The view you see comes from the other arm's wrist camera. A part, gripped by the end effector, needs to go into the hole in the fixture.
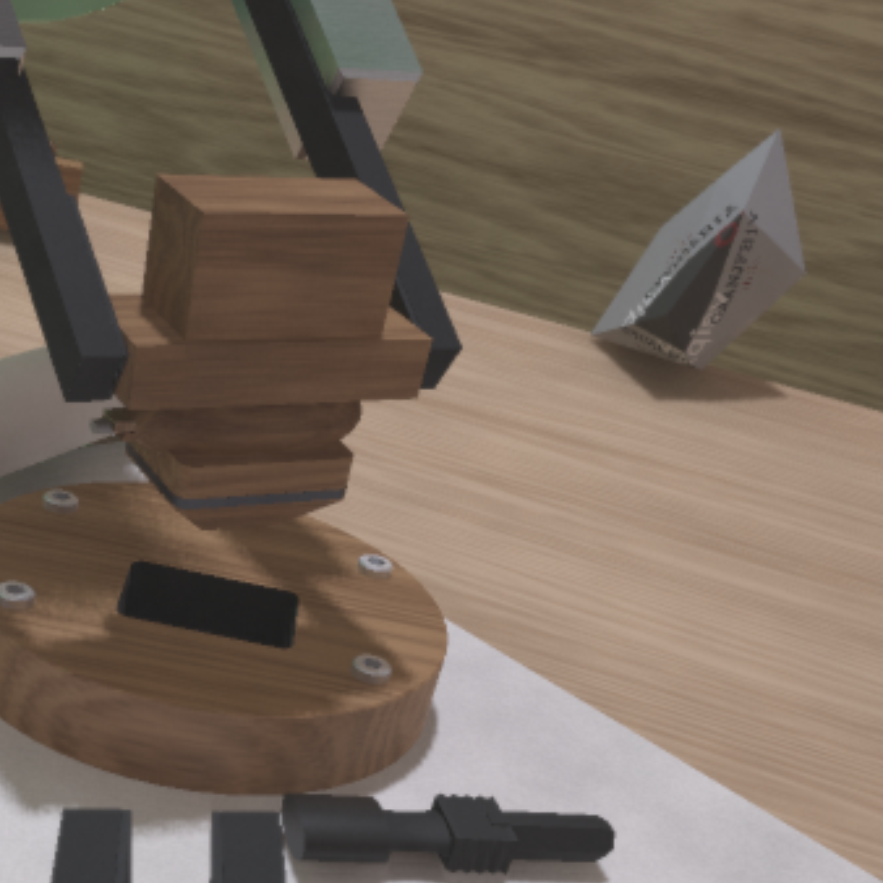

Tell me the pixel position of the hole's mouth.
x=210, y=603
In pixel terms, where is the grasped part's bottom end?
x=227, y=511
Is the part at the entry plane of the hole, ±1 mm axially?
no
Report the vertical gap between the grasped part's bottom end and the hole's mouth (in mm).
19.9 mm
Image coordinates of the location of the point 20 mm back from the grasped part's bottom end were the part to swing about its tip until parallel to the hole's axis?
x=250, y=391
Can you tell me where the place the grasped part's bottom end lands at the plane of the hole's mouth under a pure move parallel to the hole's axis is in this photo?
x=206, y=620
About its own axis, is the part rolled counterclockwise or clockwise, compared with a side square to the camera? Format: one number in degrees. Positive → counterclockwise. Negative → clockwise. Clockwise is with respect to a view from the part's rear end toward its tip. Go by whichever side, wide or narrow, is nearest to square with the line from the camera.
30
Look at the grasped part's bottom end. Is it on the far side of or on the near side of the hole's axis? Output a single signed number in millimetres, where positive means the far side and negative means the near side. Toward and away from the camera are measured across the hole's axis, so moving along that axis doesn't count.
-6.7
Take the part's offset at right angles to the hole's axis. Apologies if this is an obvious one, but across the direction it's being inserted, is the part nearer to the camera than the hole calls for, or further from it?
nearer
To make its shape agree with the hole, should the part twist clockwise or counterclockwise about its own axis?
clockwise
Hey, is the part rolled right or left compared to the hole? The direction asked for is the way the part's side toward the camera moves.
right
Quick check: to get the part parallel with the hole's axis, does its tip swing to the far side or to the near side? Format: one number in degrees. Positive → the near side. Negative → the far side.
3
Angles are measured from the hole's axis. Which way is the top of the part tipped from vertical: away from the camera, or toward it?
toward
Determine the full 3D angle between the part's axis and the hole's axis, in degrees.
3°
